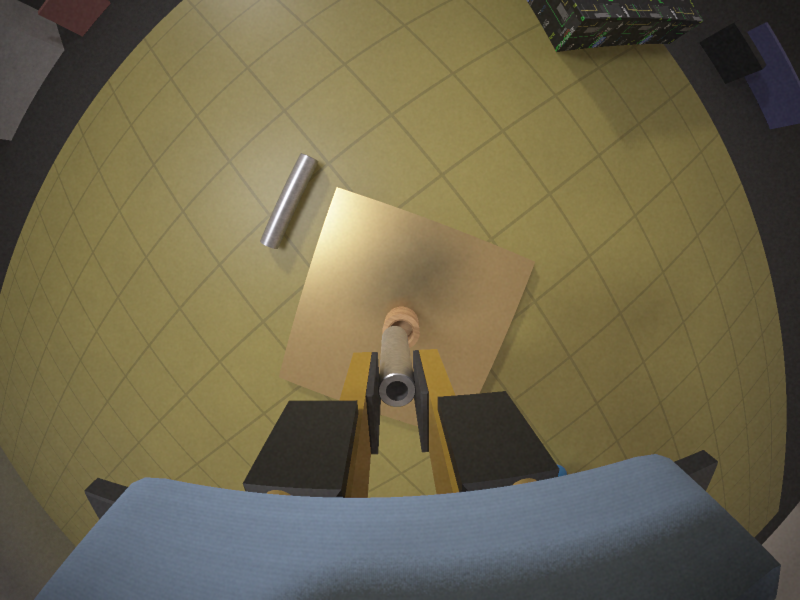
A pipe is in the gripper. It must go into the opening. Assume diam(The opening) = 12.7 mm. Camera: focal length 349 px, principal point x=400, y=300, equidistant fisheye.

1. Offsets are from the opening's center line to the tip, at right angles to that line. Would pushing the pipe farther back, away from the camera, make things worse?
No
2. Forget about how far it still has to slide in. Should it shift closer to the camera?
No
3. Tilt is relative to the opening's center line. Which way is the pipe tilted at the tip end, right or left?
Left
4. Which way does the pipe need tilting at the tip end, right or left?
Right
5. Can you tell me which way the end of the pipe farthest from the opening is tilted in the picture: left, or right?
Right
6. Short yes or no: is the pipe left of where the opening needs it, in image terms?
Yes
